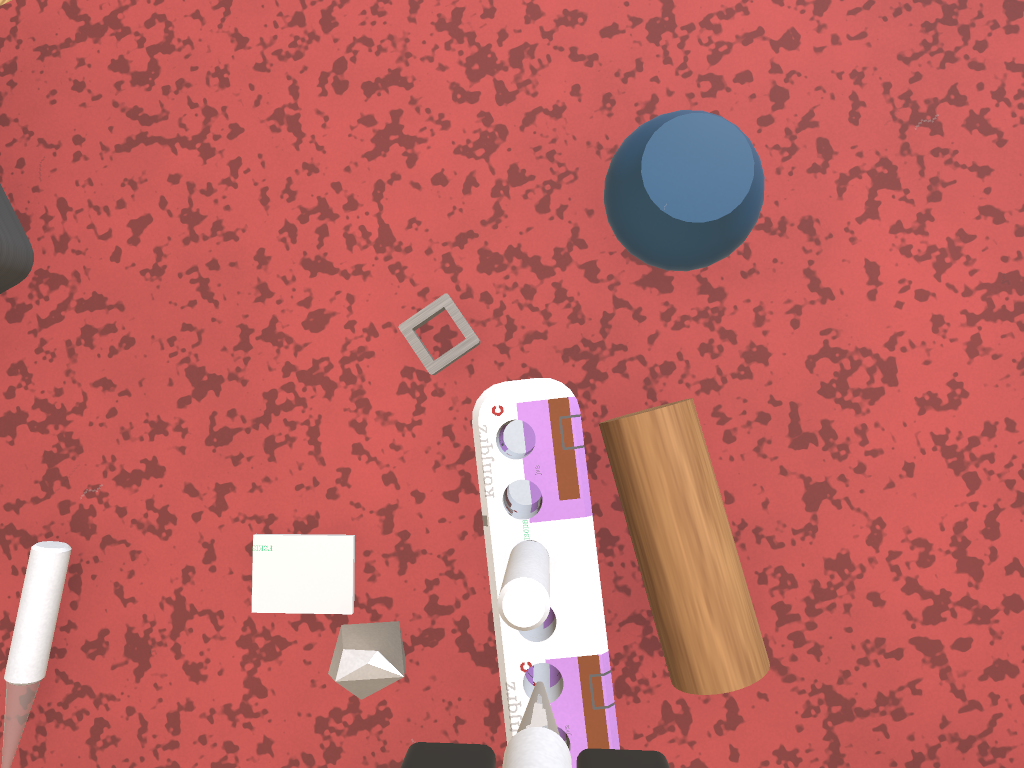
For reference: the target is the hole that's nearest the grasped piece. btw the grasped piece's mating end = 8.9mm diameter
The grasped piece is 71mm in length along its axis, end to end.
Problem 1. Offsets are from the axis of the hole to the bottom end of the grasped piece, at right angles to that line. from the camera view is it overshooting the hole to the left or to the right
to the right

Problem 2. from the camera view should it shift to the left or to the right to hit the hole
to the left

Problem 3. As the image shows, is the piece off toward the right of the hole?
Yes
